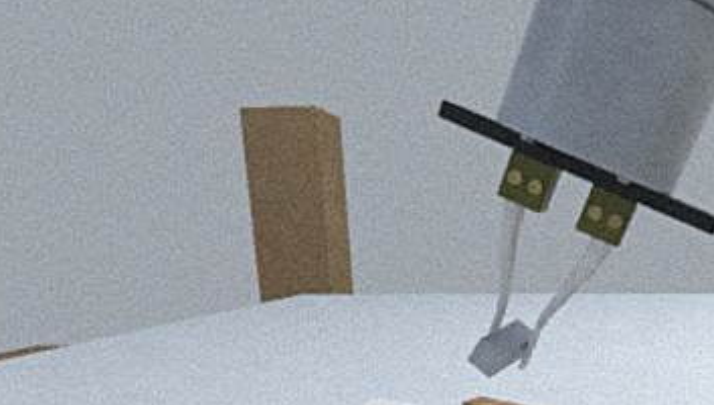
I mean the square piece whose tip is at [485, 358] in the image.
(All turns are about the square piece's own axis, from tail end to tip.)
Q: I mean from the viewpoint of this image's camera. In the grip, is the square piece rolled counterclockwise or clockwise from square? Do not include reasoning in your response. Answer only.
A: clockwise
